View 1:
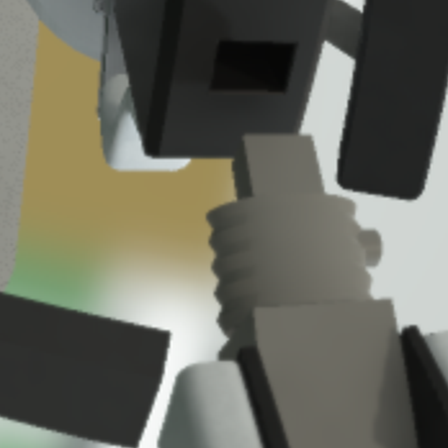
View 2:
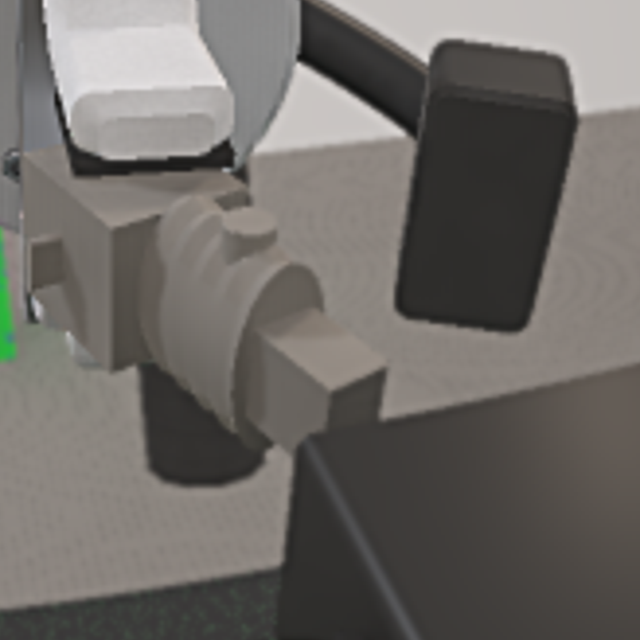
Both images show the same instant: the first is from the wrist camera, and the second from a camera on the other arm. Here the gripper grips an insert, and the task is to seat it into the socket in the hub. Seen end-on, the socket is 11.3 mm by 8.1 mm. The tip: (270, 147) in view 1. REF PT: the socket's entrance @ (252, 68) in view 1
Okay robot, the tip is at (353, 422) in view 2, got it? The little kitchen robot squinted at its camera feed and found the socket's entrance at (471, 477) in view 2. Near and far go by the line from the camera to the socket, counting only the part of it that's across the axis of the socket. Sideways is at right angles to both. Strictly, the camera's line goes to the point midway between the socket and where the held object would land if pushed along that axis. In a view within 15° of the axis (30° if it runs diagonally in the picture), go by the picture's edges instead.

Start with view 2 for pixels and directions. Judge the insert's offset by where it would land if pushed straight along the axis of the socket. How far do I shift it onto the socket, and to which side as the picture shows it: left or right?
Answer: 5.9 mm to the right
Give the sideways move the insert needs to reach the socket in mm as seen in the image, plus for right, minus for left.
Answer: +5.9 mm
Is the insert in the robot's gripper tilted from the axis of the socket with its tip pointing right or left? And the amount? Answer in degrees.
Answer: right, 17°
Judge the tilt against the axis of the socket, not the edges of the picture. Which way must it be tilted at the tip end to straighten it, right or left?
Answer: left
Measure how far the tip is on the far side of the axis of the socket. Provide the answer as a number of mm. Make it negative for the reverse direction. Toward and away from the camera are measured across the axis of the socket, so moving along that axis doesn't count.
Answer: -6.6
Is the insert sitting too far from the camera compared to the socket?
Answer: No
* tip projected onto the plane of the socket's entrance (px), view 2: (385, 475)
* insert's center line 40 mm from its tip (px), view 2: (111, 225)
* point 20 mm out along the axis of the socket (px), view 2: (381, 346)
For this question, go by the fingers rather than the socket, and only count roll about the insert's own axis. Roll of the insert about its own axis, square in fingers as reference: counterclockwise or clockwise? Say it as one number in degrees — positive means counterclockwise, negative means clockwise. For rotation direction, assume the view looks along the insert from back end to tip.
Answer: +1
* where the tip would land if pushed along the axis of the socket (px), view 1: (258, 118)
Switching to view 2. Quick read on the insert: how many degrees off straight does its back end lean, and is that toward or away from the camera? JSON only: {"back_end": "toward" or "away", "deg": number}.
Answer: {"back_end": "toward", "deg": 10}
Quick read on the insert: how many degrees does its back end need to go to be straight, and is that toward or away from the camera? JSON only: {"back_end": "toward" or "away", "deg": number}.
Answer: {"back_end": "away", "deg": 10}
